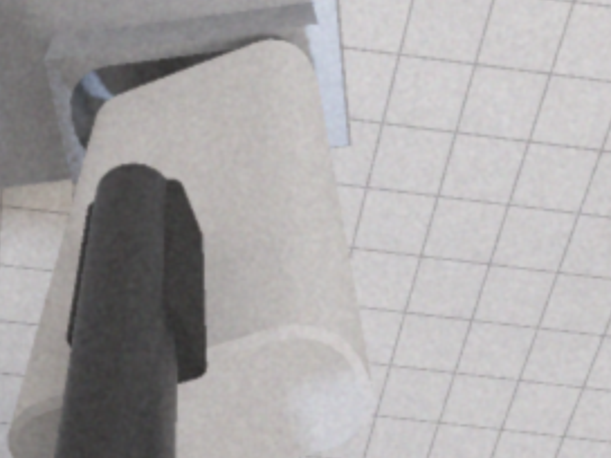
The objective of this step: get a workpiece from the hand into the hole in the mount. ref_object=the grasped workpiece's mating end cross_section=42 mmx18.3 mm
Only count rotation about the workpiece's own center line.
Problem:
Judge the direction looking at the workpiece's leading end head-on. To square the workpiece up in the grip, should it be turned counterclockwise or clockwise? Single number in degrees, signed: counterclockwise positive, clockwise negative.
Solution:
+4

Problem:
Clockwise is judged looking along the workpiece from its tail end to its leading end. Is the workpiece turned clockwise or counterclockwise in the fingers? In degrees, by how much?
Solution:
Counterclockwise, 4°
